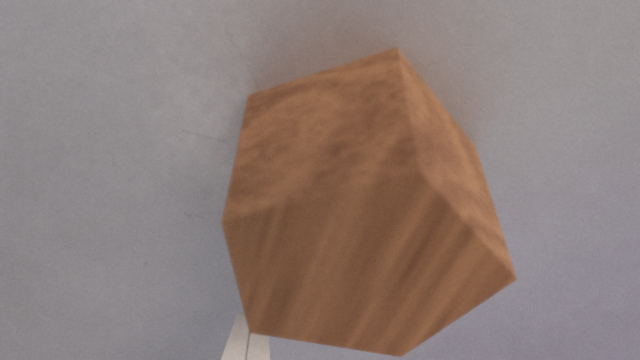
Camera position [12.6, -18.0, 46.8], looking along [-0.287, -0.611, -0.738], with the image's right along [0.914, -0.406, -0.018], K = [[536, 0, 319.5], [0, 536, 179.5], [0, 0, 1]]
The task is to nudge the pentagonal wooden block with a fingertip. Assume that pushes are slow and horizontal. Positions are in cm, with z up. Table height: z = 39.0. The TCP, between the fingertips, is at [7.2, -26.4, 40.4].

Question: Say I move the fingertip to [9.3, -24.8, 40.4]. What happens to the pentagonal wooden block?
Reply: It slides along with almost no turn.
